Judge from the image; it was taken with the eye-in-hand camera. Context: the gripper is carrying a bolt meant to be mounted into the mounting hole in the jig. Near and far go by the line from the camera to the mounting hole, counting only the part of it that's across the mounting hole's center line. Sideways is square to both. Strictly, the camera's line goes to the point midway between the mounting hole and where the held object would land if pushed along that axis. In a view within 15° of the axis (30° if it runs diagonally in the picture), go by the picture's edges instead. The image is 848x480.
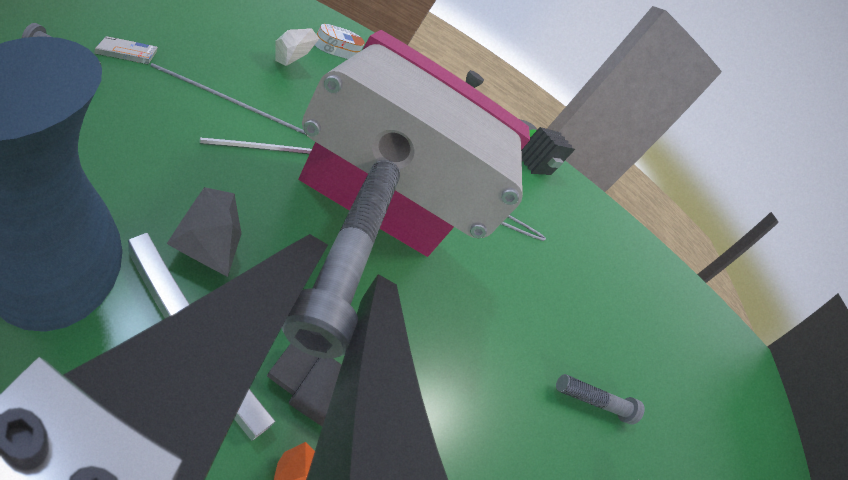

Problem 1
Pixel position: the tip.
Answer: [386, 172]
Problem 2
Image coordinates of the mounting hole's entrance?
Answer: [393, 149]
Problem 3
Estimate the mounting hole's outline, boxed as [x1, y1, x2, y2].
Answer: [377, 134, 409, 164]
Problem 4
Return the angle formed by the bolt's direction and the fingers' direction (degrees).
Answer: 23°
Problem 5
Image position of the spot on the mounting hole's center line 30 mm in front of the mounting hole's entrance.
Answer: [369, 189]
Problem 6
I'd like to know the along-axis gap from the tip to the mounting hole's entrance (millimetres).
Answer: 1.5 mm
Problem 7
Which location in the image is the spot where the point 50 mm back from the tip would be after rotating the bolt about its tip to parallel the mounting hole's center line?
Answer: [341, 253]
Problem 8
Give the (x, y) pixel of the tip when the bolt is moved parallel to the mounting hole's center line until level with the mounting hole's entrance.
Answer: [387, 170]
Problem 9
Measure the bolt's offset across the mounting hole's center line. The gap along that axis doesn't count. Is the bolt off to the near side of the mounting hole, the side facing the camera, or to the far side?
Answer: far
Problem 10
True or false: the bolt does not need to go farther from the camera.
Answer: True
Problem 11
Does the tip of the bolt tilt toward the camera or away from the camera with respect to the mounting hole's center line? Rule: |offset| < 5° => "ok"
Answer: ok
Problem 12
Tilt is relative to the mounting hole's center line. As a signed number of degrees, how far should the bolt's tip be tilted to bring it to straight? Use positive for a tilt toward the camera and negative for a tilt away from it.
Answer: -3°
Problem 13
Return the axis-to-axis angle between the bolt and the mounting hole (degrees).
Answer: 4°
